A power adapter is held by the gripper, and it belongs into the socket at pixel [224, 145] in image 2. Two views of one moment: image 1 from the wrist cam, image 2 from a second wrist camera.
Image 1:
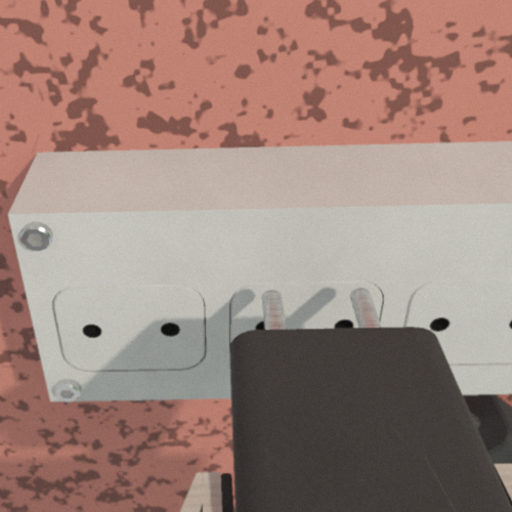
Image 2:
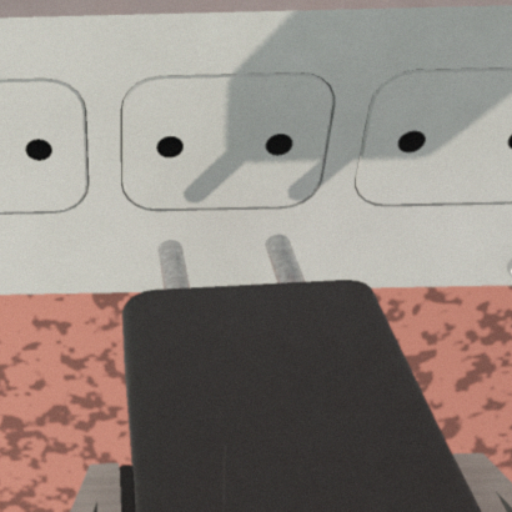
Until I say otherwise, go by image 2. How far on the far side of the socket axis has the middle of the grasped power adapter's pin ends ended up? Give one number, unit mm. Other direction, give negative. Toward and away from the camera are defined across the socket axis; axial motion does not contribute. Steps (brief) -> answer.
Image 2: tip at (223, 244), socket at (224, 145)
Image 1: tip at (315, 294), socket at (304, 327)
Let g be the gap along the axis, d the offset away from image 2's camera, and s the offset to the right in image 2
s ≈ -4.5 mm
In image 2 it looks 16.7 mm out along the axis: 0.6 g + 0.8 d + 0.02 s = 16.7
In image 1 it looks -6.2 mm out along the axis: 0.74 g - 0.67 d + 0.03 s = -6.2
Solving: g = 6.4 mm, d = 16.2 mm
Answer: 16.2
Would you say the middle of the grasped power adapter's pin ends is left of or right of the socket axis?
left
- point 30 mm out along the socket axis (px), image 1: (329, 443)
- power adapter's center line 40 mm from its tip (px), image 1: (355, 476)
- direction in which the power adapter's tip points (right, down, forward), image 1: [0.02, -0.49, 0.87]
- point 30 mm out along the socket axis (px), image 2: (261, 274)
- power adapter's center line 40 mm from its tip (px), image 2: (281, 464)
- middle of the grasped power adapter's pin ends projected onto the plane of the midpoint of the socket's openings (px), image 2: (217, 219)
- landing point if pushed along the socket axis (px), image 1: (310, 274)
